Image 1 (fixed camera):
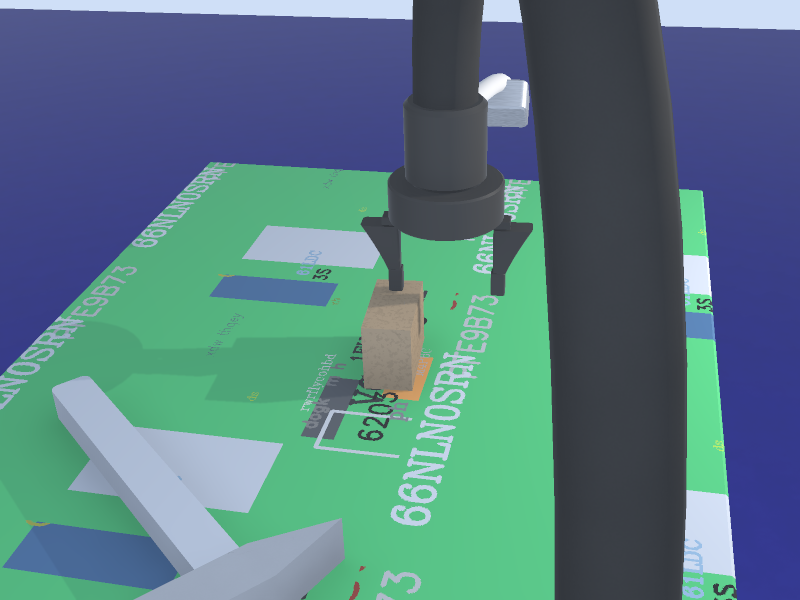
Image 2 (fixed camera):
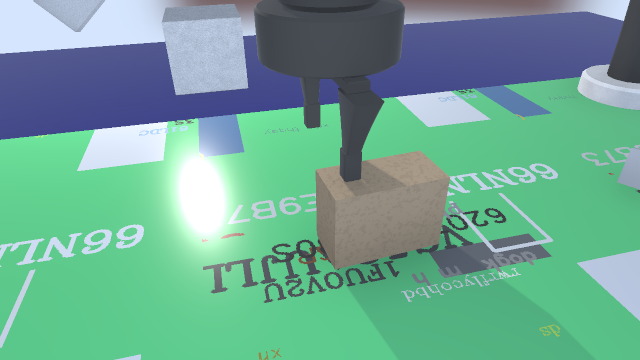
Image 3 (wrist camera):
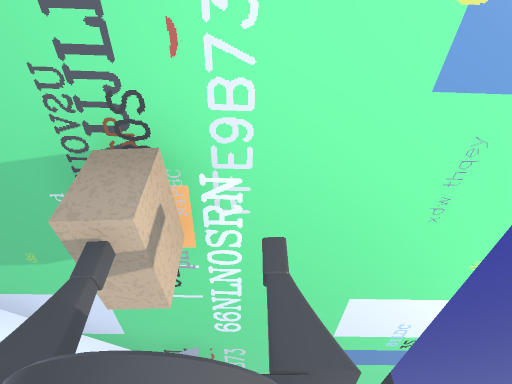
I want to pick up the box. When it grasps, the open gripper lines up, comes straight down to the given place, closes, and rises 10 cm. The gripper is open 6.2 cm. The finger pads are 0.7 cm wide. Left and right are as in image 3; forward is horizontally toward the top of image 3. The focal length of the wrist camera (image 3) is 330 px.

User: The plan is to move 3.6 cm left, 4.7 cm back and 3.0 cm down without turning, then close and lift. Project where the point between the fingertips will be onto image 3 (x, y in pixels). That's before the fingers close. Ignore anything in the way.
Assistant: (143, 256)

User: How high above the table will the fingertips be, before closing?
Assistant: 2.0 cm

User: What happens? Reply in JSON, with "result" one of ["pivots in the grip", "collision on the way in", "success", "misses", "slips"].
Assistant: {"result": "success"}

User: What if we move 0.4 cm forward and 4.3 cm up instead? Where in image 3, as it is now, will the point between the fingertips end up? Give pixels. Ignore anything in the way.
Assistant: (165, 346)
